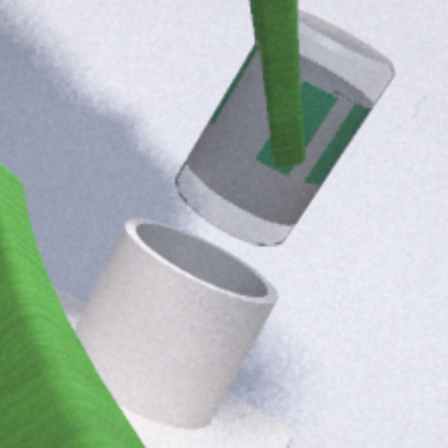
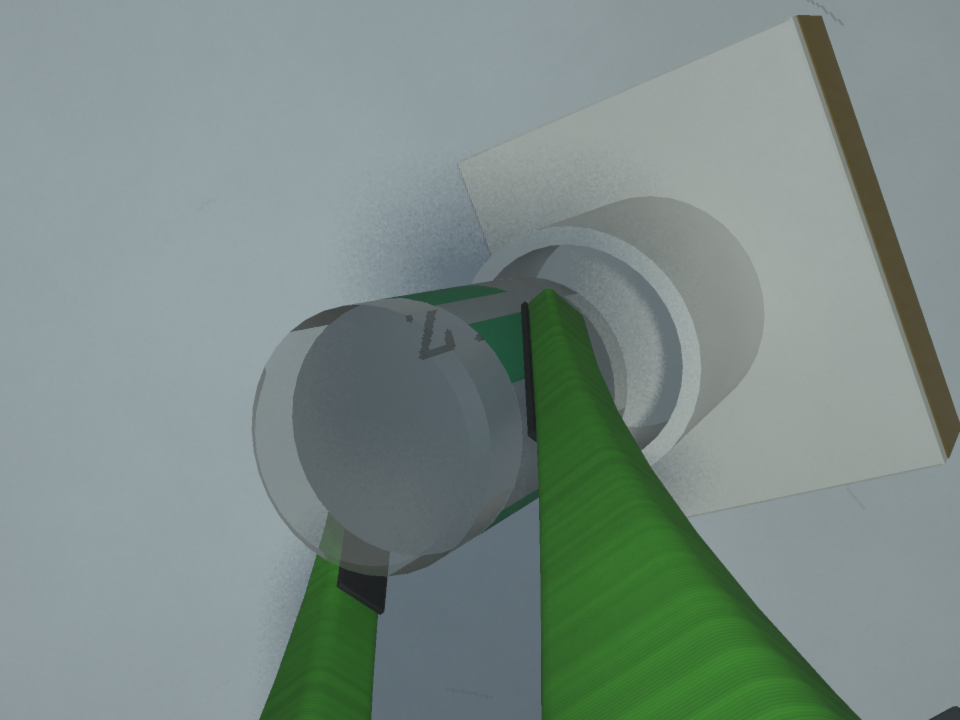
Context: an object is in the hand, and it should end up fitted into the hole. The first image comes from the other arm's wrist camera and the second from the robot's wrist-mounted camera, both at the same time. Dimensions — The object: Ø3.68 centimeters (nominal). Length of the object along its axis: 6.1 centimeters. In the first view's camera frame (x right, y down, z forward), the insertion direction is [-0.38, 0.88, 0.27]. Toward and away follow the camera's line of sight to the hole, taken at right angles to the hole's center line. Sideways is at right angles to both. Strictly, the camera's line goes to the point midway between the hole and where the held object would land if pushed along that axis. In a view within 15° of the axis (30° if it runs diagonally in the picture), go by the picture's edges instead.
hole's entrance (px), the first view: x=201, y=258
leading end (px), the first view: x=226, y=213
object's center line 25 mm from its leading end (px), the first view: x=270, y=143
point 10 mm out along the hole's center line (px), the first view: x=216, y=230
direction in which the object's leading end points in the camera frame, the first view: [-0.41, 0.82, 0.39]
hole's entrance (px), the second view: x=572, y=357
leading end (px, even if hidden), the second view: x=532, y=379
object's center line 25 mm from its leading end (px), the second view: x=472, y=401
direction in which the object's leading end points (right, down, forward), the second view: [0.42, -0.13, 0.90]
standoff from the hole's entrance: 0.0158 m
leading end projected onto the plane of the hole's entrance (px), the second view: x=567, y=357
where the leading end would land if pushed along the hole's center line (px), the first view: x=203, y=258
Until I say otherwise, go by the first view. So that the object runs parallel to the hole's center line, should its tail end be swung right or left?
left
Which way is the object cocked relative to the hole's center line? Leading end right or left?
left
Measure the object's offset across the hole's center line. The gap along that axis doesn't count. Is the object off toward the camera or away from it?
away
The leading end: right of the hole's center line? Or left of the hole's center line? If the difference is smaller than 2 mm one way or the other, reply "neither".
neither
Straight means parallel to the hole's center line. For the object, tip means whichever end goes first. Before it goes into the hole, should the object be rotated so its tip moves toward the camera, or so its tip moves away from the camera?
It should be rotated so its tip moves toward the camera.
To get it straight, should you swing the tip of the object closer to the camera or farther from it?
closer
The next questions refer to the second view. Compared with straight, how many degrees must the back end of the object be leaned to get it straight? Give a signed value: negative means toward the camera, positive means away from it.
+7°
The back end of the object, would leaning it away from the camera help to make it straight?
Yes
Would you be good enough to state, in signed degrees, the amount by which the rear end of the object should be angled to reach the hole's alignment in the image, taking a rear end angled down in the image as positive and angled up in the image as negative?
+4°
